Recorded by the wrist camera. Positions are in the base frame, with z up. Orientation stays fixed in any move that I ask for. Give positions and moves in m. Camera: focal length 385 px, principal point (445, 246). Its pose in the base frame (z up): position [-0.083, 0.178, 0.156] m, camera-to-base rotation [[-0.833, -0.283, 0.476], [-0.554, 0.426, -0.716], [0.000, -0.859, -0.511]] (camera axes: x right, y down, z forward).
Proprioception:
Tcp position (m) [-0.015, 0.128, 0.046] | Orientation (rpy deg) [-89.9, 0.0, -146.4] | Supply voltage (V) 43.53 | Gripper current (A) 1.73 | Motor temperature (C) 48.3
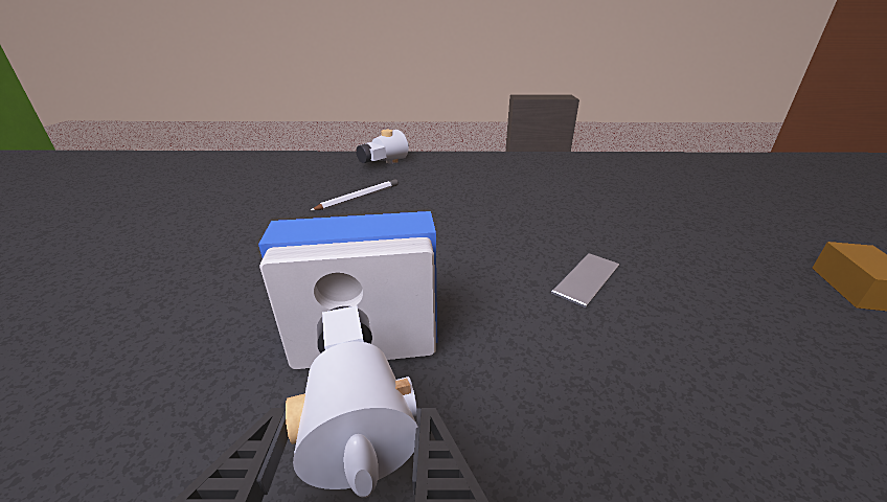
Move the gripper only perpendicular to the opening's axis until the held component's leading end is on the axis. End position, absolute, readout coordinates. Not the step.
[-0.013, 0.130, 0.049]
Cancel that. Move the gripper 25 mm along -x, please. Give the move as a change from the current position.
[-0.025, 0.000, 0.000]
